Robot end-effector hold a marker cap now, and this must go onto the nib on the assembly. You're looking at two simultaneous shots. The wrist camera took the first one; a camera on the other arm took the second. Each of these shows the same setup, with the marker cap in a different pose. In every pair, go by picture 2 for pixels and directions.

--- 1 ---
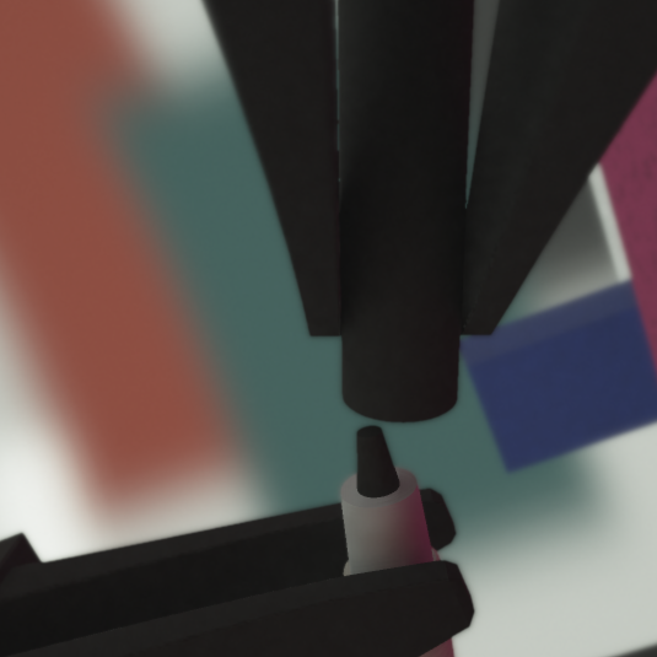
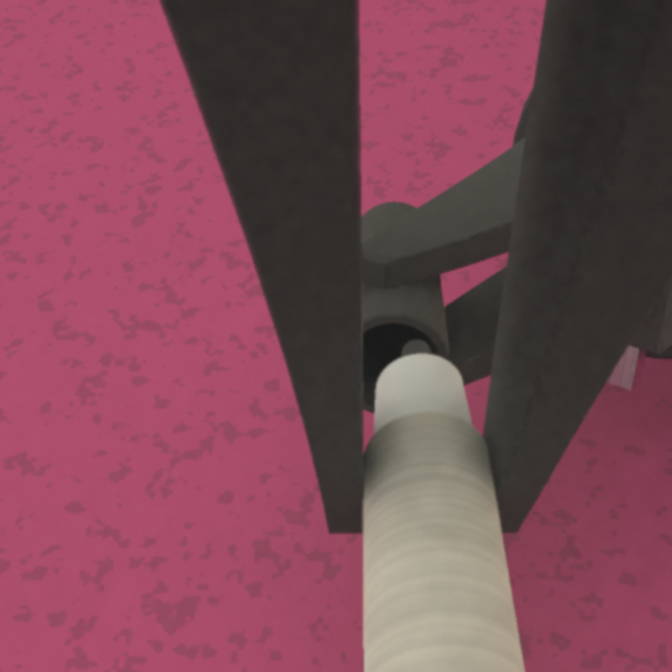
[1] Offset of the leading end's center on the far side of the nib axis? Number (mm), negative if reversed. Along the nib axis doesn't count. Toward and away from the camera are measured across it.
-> 5
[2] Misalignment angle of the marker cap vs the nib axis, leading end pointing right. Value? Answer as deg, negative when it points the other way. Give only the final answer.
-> -1.2
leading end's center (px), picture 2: (392, 368)
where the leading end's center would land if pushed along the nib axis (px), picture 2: (393, 380)
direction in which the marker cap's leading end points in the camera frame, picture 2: [-0.05, 0.58, -0.81]

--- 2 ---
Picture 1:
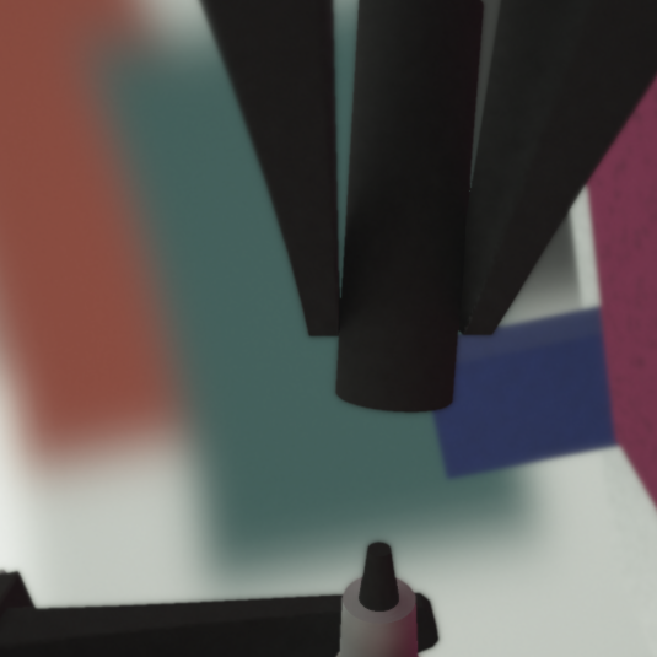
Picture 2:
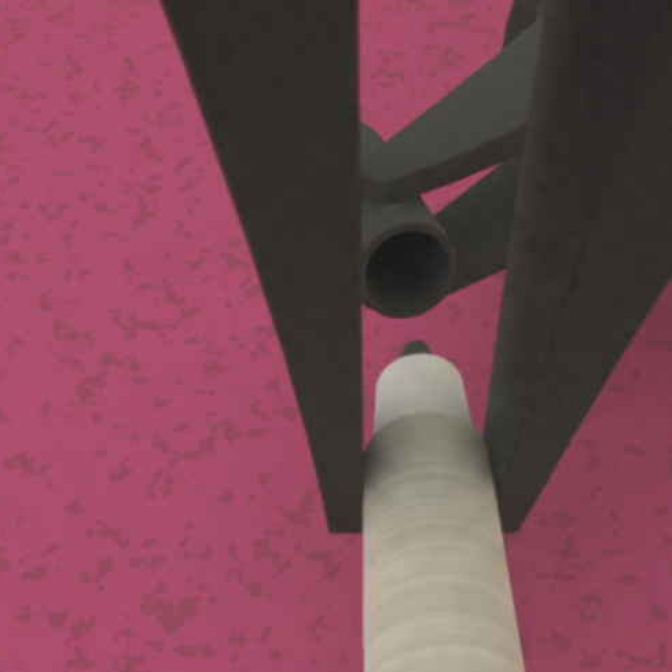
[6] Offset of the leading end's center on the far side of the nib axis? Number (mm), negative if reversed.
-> 2
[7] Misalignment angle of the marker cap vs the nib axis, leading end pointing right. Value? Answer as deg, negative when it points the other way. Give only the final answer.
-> 11.2
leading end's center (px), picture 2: (407, 272)
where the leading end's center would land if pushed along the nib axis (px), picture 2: (415, 362)
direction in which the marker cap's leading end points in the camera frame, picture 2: [0.18, 0.63, -0.76]

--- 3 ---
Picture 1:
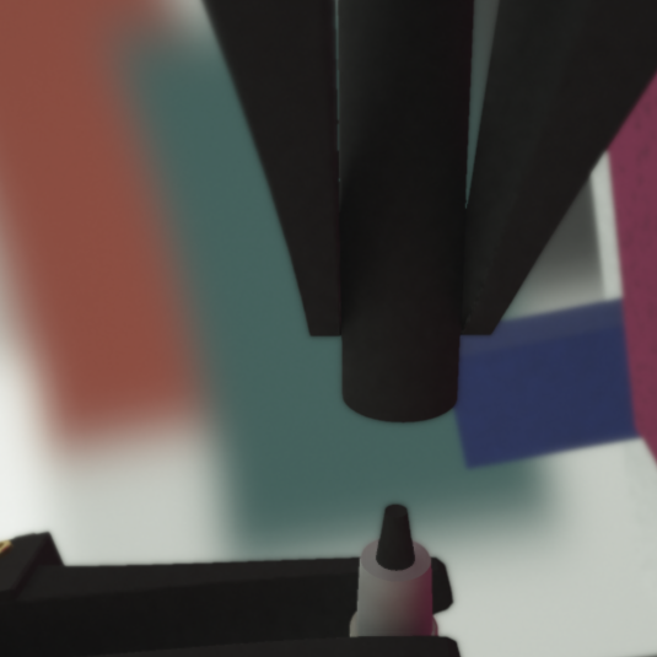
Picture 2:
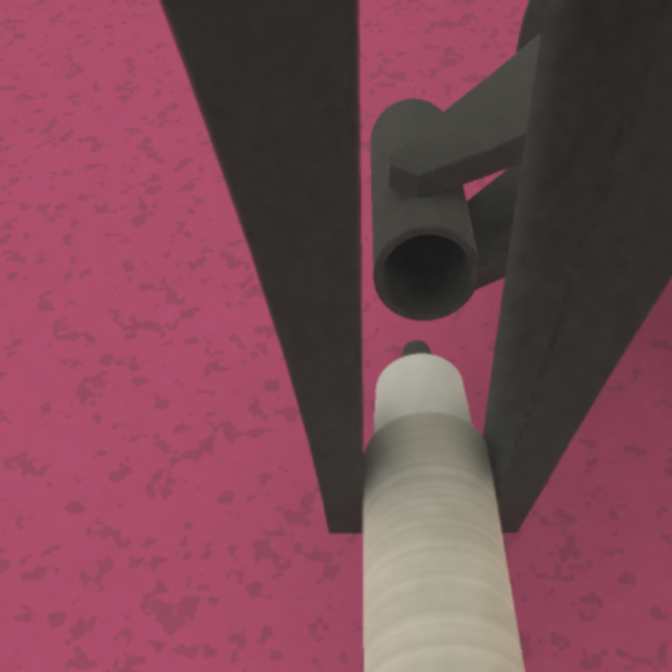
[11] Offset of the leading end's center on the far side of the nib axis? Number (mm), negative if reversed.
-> 0
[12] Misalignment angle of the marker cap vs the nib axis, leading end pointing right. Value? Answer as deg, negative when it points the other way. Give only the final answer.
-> 0.0
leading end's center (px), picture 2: (426, 276)
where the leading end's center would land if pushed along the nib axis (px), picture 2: (435, 352)
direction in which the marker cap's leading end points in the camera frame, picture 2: [-0.01, 0.69, -0.72]

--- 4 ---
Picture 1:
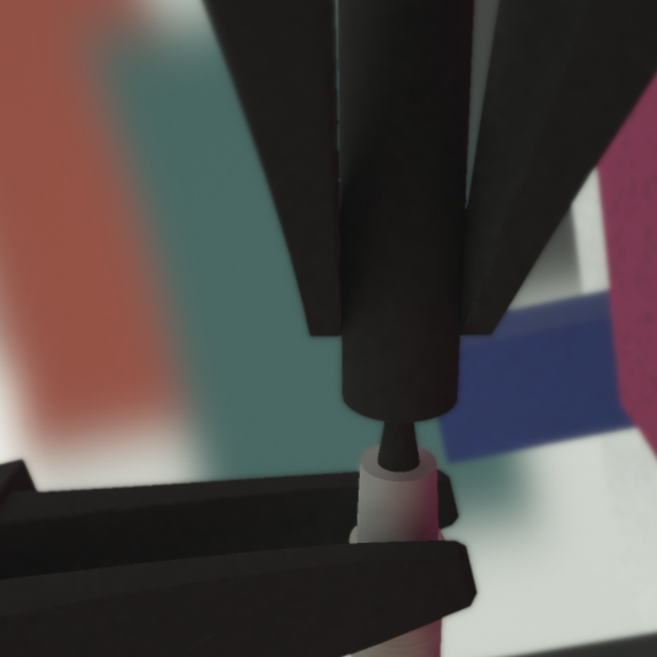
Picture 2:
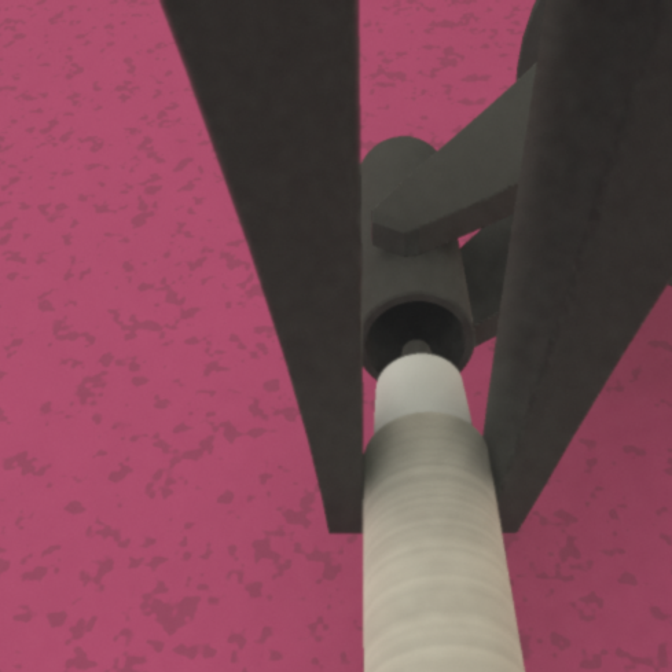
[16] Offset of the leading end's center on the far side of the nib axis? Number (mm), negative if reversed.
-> 0
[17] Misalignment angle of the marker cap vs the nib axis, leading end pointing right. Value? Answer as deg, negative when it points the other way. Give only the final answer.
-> 0.0
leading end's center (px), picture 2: (415, 344)
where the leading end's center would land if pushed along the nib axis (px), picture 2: (416, 351)
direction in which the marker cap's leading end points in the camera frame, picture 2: [-0.01, 0.69, -0.72]

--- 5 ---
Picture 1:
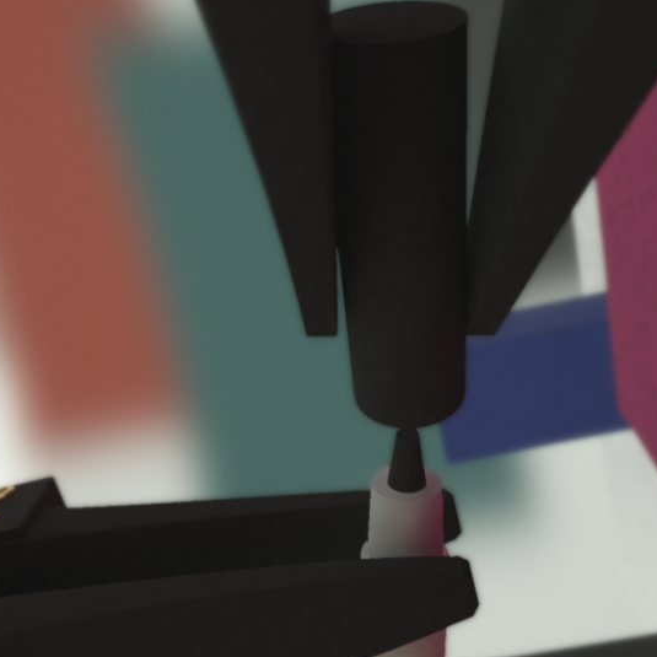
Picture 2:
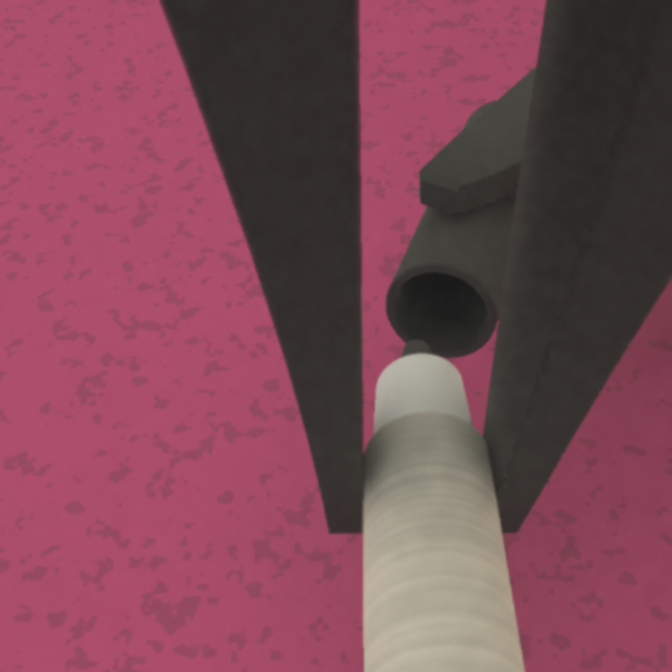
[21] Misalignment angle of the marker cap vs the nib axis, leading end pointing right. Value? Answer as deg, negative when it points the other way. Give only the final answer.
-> -17.1
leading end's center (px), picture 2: (439, 313)
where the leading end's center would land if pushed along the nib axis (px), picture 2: (444, 349)
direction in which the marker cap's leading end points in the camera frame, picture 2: [-0.29, 0.72, -0.63]
